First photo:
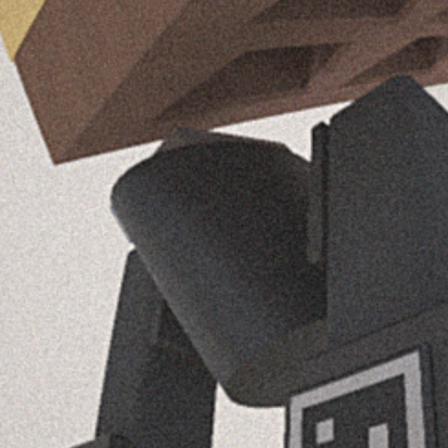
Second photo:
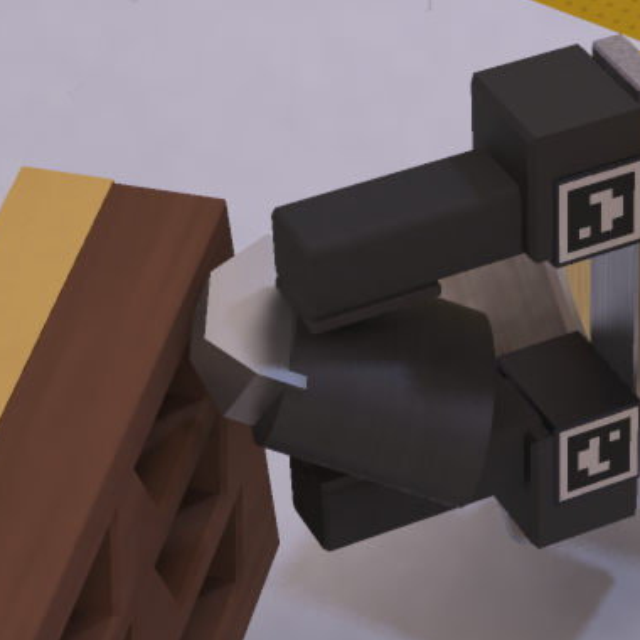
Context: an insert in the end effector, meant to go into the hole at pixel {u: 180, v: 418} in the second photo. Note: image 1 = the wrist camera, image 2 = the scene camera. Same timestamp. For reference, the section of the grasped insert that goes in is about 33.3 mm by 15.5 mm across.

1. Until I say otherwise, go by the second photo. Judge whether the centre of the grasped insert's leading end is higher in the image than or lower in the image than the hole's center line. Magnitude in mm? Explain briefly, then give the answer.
Leading end at x=199, y=320, hole at x=180, y=418
Gap along the axis ≈ 3.1 mm
Pushed straight in, it lands at x=181, y=317
Its miss has a component of 99.6 px toward the top of the picture
Scale that way ≈ 6.25 px/mm
Offset = 99.6 / 6.25 = 15.9 mm
Answer: 15.9 mm higher

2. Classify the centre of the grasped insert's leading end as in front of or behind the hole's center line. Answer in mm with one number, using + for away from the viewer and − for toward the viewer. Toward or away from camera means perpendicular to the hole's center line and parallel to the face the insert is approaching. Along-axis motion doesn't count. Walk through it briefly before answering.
The second photo: leading end at x=199, y=320, hole at x=180, y=418
The first photo: leading end at x=192, y=147, hole at x=268, y=77
Let g be the gap along the axis, d the offset away from the second photo's camera, and s the offset downward in the second photo
s ≈ -15.9 mm
In the second photo it looks 0.5 mm out along the axis: 0.96 g + 0.29 d + 0.01 s = 0.5
In the first photo it looks 4.6 mm out along the axis: 0.95 g - 0.3 d + 0.04 s = 4.6
Solving: g = 3.0 mm, d = -7.8 mm
Answer: -7.8

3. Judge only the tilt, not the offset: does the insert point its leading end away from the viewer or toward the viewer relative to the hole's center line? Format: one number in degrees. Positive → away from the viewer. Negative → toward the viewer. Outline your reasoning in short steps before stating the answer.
If it were straight, the insert would be seen about 73° from end-on
It's seen about 101° from end-on
Its rear end leans 101 - 73 = 28° away from the viewer, so its leading end points toward the viewer
Answer: -28

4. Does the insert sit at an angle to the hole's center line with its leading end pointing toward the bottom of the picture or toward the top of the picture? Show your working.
Leading end at x=199, y=320
30 mm back along its center line: x=374, y=376
If it were straight, that would be at x=381, y=348
The difference has a component of 28.2 px toward the bottom of the picture
At about 6.27 px/mm, that's 28.2 / 6.27 = 4.5 mm
Its rear end leans asin(4.5 / 30) = 9° that way, so its leading end points toward the top of the picture
Answer: Up

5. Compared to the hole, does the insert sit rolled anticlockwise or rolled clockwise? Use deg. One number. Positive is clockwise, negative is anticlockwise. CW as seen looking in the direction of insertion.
8
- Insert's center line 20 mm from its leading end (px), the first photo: x=250, y=223
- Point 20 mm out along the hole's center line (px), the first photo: x=323, y=186
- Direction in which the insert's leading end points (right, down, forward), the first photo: [-0.57, -0.65, 0.50]
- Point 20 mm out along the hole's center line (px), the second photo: x=299, y=437
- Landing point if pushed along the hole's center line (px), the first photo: x=185, y=131

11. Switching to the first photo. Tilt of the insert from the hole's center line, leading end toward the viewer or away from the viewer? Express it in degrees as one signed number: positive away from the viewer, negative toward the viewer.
28

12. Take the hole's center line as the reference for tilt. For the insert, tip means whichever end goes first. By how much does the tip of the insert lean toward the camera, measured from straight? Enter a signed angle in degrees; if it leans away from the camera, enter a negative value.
-28°

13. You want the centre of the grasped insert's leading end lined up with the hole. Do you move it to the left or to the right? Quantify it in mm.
16.4 mm right
